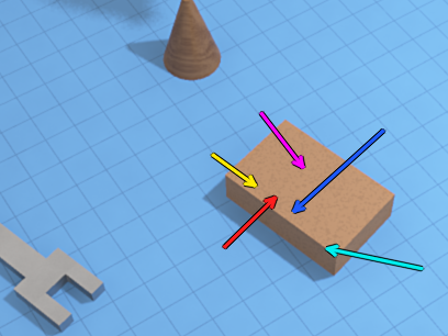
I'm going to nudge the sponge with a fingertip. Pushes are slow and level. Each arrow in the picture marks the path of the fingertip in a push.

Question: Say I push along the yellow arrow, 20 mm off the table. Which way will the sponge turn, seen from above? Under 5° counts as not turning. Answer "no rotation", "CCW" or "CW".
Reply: CCW
